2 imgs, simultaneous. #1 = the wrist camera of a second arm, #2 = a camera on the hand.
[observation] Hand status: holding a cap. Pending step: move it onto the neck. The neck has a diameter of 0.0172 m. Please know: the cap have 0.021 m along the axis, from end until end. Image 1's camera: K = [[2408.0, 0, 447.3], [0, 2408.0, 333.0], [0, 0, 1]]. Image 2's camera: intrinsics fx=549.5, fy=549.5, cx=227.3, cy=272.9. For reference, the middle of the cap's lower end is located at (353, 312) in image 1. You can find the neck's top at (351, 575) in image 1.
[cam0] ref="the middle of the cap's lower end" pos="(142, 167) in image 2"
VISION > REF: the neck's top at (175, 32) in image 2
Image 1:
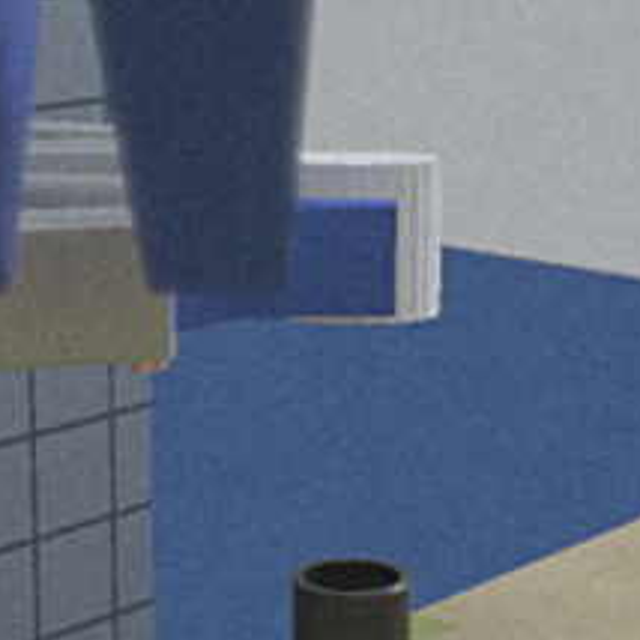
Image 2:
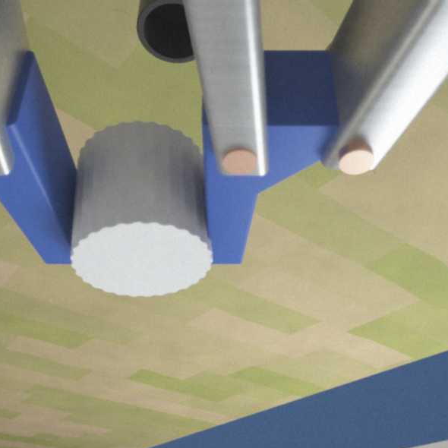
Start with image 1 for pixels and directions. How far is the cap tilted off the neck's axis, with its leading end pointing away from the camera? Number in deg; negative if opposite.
-5

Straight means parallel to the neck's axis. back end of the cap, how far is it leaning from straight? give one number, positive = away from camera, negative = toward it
+5°

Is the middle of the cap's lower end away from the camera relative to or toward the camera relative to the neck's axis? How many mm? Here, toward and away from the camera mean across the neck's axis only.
Toward, 4 mm

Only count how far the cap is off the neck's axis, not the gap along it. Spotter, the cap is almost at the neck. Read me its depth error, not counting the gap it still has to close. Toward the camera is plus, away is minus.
+4 mm

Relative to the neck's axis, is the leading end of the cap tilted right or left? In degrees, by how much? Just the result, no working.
0°
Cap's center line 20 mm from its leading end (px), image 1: (353, 166)
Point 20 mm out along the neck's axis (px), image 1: (352, 440)
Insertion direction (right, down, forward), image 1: [-0.01, 0.97, 0.23]
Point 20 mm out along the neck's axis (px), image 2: (170, 94)
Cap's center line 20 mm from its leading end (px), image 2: (143, 257)
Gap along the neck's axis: 39 mm
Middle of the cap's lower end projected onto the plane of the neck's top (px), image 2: (156, 32)
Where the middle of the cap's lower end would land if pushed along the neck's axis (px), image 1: (351, 585)
